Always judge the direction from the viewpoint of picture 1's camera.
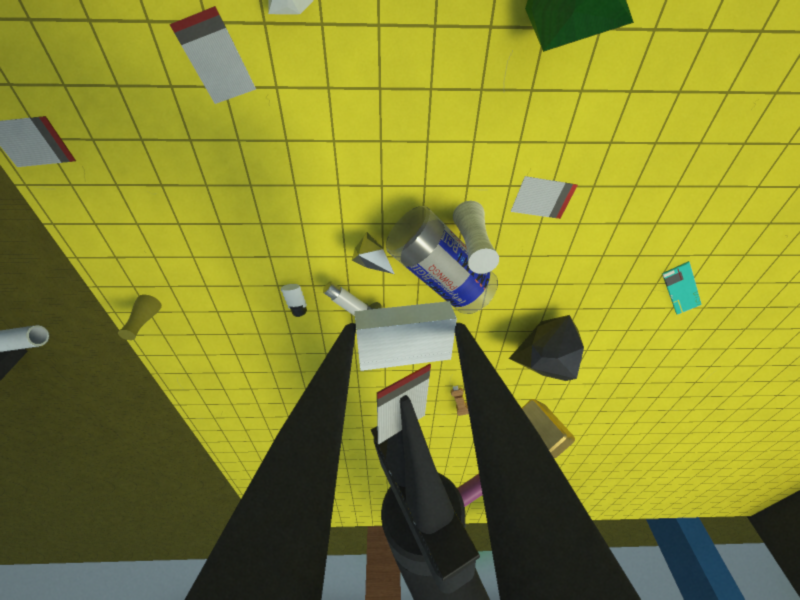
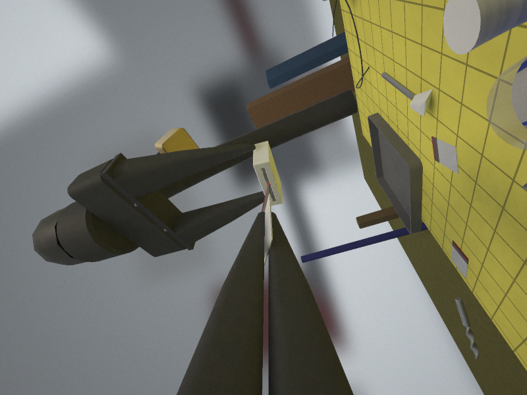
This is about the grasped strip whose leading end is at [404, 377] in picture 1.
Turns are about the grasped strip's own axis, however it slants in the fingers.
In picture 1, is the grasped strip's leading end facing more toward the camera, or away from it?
Toward
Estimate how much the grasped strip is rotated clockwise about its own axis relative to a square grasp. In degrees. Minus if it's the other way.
-8.3
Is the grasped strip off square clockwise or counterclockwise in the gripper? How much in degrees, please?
Counterclockwise, 8.3 degrees
